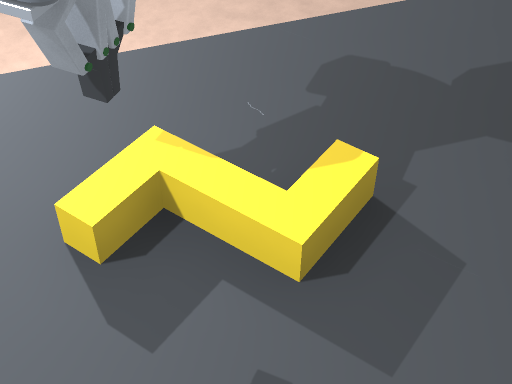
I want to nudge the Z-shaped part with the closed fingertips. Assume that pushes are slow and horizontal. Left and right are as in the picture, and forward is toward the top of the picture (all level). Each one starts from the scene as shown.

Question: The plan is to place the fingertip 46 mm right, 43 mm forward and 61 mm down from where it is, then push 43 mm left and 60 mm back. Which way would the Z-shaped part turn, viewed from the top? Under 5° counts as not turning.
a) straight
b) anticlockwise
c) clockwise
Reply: b

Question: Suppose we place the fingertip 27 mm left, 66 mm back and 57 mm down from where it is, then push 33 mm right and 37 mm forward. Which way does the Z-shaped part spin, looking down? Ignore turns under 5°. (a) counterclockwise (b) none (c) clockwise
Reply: c

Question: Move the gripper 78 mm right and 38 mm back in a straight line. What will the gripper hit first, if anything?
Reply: Nothing

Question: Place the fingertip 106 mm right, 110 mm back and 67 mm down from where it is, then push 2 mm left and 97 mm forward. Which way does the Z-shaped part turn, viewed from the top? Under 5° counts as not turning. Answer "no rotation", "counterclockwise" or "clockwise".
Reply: counterclockwise

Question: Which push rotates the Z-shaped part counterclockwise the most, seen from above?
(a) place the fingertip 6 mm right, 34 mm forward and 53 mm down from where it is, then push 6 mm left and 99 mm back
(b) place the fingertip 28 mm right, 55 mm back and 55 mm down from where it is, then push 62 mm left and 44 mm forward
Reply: (a)

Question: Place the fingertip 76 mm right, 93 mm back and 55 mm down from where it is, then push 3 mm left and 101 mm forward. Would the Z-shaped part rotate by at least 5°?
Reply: Yes

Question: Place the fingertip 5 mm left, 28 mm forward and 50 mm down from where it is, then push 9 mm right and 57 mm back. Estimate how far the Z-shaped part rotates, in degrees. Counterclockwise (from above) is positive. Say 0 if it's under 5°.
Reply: 18

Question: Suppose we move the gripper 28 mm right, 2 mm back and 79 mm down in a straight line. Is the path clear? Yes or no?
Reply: No

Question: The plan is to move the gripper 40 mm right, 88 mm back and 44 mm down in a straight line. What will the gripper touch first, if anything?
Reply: Nothing
